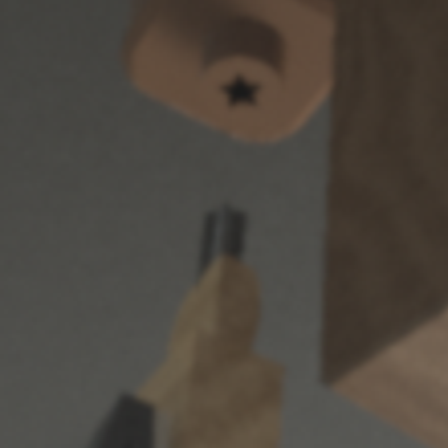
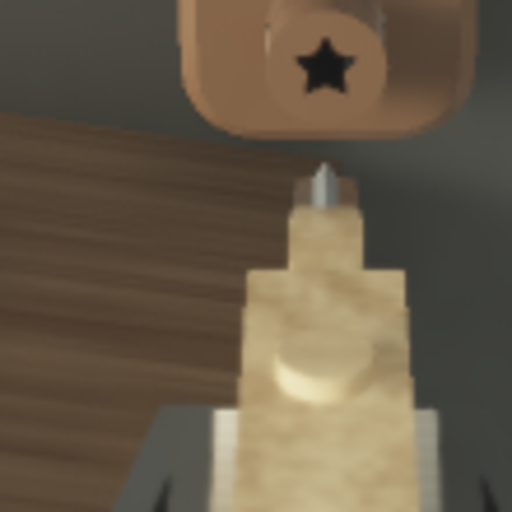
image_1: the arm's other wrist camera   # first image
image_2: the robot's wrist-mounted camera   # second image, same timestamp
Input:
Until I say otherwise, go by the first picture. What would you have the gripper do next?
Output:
It's lined up and straight, so slide it straight in.
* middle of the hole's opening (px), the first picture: (241, 91)
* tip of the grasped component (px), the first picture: (227, 216)
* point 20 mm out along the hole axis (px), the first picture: (228, 204)
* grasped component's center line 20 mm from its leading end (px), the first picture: (211, 353)
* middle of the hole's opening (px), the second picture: (325, 68)
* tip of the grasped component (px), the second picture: (325, 188)
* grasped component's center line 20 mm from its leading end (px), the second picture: (325, 326)
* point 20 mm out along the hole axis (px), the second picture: (325, 176)
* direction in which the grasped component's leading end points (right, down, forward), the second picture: [0.00, -0.47, 0.88]
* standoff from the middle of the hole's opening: 22.0 mm
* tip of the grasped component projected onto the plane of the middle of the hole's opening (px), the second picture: (325, 68)
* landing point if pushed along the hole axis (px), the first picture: (241, 91)
